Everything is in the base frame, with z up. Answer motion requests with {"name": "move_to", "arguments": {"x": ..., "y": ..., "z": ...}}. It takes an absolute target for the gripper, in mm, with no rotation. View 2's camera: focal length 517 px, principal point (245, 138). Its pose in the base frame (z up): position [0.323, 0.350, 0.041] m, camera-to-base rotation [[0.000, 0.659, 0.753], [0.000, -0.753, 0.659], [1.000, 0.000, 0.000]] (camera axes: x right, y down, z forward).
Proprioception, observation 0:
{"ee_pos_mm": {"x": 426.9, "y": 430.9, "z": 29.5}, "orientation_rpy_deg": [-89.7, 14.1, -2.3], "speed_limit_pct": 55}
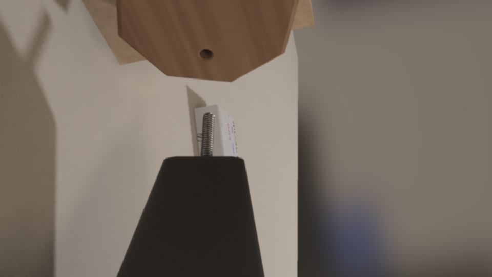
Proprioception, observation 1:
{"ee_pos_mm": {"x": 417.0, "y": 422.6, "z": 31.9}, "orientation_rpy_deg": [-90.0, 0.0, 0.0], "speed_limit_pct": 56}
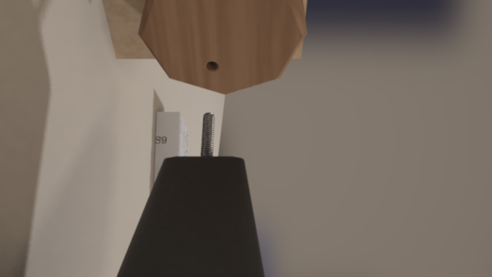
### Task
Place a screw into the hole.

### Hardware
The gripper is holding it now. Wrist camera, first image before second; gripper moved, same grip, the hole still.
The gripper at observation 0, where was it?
{"x": 426.9, "y": 430.9, "z": 29.5}
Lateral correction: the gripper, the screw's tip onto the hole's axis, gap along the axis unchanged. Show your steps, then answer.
Now at {"x": 417.0, "y": 422.6, "z": 31.9}
Move by {"x": -0.1, "y": 0.0, "z": -0.1}
x: 417.0 - 0.1 = 416.9
y: 422.6 + 0.0 = 422.6
z: 31.9 - 0.1 = 31.8
Answer: {"name": "move_to", "arguments": {"x": 416.9, "y": 422.6, "z": 31.8}}
